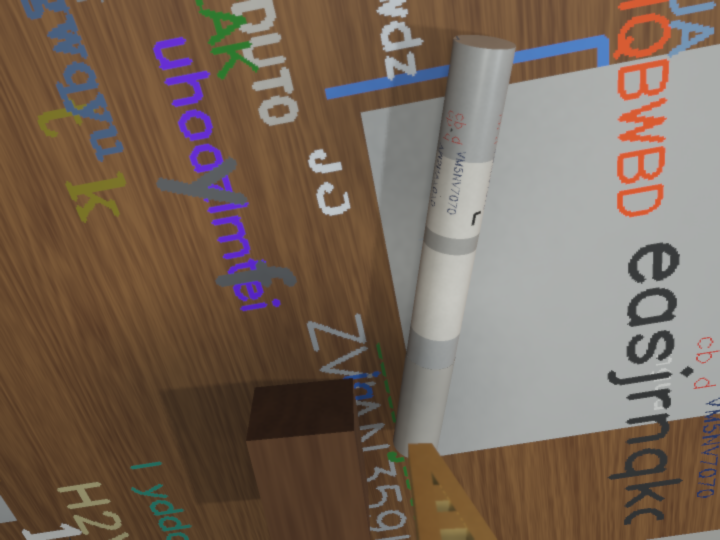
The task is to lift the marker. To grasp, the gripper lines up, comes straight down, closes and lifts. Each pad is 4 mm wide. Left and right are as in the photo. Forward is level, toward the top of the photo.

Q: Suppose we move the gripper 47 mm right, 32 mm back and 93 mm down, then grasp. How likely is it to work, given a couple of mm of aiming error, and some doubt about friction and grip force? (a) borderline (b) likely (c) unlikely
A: a

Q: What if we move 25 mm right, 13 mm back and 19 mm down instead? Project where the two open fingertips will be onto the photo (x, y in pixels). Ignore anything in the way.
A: (179, 445) and (520, 429)

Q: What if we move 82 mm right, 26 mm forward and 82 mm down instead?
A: (435, 147) and (705, 135)

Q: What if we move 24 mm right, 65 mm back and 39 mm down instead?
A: (218, 531) and (476, 519)
